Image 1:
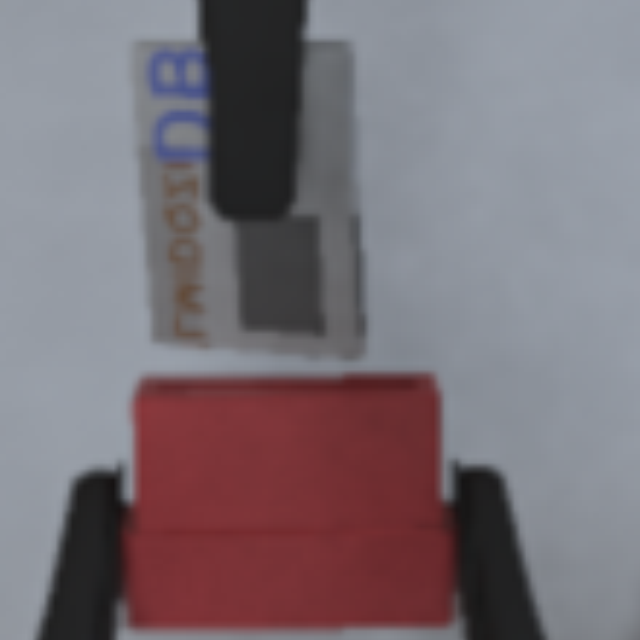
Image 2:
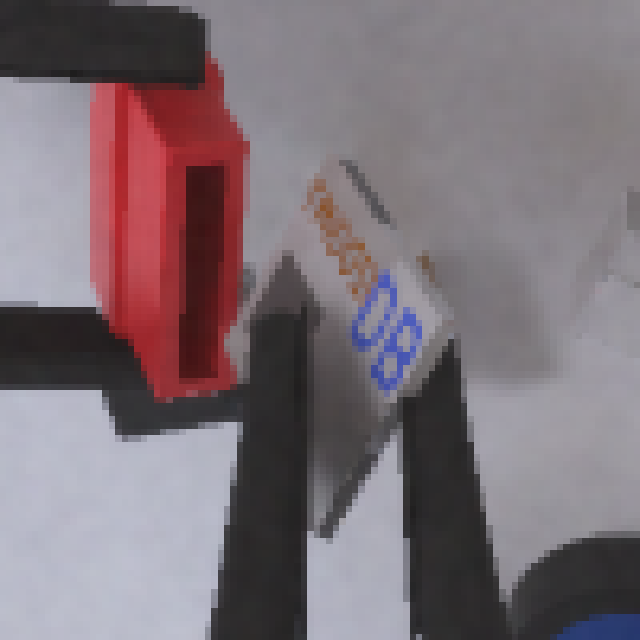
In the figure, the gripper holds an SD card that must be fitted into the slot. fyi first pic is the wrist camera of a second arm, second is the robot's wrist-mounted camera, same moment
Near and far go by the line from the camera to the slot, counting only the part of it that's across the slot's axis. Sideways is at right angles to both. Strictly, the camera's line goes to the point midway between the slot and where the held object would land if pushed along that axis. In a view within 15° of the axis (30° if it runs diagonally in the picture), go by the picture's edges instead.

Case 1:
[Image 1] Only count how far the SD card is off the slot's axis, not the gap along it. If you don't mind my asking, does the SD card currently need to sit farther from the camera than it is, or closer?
closer

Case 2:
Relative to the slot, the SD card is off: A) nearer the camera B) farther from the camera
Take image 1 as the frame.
B

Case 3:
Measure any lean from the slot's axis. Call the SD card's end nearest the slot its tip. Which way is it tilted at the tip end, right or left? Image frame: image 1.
right

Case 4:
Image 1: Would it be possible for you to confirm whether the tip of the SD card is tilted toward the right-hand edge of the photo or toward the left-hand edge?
It is tilted toward the right-hand edge.

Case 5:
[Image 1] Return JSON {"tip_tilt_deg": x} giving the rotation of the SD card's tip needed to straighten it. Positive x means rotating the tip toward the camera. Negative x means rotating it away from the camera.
{"tip_tilt_deg": 2}

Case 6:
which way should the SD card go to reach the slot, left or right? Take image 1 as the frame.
right

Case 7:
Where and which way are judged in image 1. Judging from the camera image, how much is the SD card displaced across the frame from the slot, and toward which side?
3.0 mm toward the left
